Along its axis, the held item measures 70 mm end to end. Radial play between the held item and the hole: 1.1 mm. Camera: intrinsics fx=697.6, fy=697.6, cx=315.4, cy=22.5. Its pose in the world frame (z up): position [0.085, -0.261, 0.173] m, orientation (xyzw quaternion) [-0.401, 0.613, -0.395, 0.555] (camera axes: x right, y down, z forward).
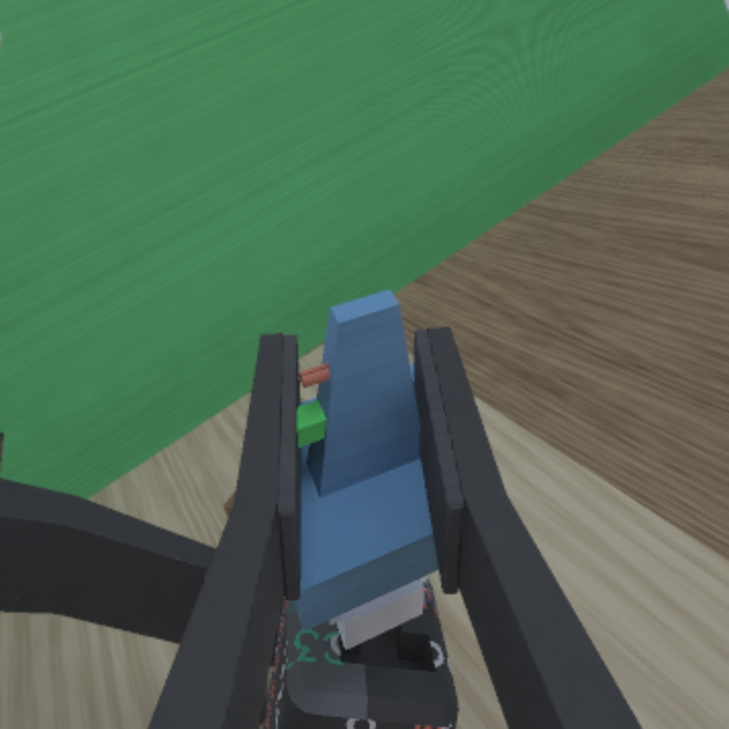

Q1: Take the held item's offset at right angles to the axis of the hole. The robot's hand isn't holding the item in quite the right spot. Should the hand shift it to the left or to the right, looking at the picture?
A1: It should shift it to the right.
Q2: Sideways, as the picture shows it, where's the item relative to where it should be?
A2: Too far left
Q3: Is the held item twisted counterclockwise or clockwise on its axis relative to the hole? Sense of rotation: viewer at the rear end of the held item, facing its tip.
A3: Counterclockwise
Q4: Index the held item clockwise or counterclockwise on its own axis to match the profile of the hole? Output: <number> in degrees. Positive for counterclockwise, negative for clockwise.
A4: -20
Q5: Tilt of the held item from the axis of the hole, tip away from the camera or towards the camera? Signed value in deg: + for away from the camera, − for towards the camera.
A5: 20
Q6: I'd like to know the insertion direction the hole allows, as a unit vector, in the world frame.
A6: [0.02, 0.50, -0.87]
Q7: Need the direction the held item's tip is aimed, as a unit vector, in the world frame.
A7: [0.31, 0.30, -0.90]
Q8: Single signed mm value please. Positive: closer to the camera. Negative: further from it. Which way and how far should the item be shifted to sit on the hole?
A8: -2
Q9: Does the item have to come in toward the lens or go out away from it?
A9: out
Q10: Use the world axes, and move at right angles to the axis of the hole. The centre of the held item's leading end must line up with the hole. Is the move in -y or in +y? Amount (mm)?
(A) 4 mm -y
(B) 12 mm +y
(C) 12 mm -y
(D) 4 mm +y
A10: A
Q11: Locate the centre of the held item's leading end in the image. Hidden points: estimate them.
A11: x=367, y=589
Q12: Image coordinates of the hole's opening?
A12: x=382, y=622
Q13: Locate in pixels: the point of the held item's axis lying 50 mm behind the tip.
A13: x=365, y=400
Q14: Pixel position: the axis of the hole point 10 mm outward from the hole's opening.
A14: x=390, y=574
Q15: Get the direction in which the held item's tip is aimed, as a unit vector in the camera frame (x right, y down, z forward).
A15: [0.03, 0.93, 0.37]
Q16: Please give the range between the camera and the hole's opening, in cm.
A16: 18.0 cm
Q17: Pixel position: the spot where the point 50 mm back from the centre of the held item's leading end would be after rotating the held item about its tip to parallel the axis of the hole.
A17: x=407, y=341
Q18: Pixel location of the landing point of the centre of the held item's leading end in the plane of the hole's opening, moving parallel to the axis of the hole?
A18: x=361, y=623
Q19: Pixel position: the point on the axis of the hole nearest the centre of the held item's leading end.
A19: x=387, y=588
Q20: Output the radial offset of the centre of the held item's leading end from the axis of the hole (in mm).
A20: 4 mm
